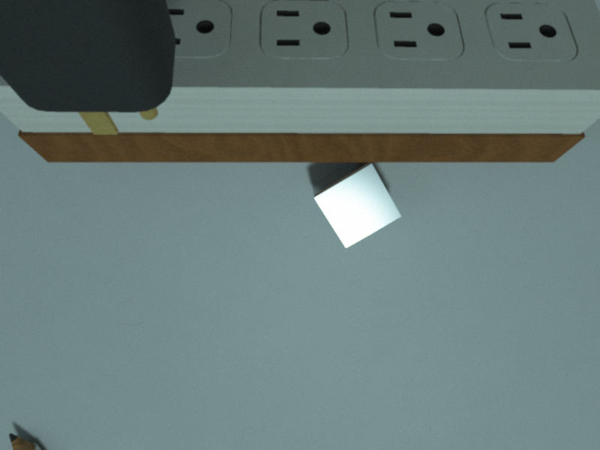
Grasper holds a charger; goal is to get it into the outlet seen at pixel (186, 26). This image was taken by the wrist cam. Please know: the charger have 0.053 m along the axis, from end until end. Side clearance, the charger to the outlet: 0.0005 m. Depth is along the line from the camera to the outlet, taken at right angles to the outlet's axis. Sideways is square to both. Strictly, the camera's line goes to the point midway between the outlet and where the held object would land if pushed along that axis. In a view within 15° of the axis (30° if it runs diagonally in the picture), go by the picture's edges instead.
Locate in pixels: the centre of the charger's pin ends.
(128, 114)
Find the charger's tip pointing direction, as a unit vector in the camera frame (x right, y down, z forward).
[-0.08, 0.36, 0.93]
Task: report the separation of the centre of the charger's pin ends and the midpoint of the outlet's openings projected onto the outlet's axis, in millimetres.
2 mm
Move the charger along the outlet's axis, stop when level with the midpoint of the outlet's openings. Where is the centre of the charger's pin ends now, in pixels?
(131, 118)
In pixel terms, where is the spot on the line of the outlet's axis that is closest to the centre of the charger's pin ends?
(185, 20)
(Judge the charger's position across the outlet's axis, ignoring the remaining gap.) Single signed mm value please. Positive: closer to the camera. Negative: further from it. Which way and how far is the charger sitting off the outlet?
28
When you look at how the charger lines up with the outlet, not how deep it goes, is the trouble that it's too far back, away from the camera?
No
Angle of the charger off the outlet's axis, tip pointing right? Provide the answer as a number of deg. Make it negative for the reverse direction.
-3
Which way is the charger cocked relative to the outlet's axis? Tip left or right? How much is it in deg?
left, 3 deg
